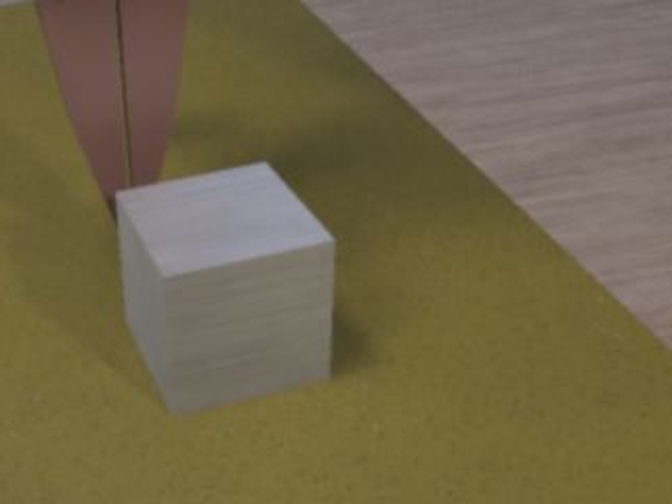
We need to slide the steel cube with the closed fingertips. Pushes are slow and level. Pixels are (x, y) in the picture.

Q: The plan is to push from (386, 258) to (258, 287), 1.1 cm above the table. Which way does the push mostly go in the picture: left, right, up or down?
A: left

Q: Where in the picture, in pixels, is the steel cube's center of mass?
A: (221, 284)

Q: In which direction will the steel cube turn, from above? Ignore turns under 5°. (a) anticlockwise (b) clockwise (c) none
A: a
